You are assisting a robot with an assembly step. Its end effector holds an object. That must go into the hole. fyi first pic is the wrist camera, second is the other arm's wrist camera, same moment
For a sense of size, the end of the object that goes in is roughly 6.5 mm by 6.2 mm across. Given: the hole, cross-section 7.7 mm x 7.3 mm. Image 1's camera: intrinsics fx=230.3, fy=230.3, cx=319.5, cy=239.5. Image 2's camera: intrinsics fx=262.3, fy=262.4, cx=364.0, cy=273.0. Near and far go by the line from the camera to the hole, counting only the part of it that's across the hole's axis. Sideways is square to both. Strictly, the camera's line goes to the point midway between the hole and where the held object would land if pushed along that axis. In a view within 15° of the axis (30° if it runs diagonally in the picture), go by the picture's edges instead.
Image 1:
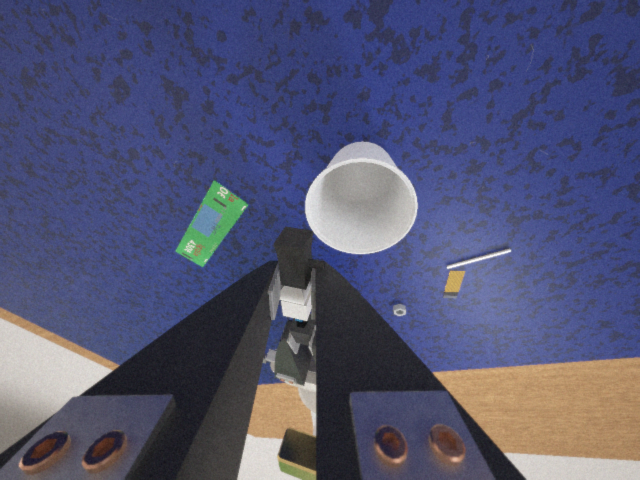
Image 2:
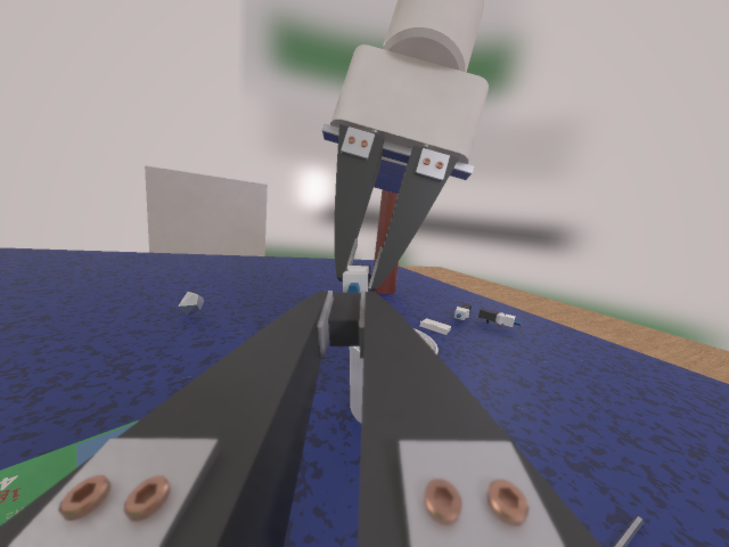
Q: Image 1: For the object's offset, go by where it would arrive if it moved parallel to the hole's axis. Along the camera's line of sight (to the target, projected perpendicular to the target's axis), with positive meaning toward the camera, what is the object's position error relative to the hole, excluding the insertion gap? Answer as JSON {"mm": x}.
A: {"mm": 1.8}

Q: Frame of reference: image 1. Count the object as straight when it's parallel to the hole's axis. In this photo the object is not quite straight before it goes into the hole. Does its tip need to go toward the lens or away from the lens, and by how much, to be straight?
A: Away from the lens, 9°

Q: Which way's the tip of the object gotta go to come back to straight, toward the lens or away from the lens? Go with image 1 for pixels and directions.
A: Away

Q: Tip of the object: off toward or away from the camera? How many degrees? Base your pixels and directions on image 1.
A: Toward, 9°

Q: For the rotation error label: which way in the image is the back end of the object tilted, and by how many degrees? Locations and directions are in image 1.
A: Right, 11°
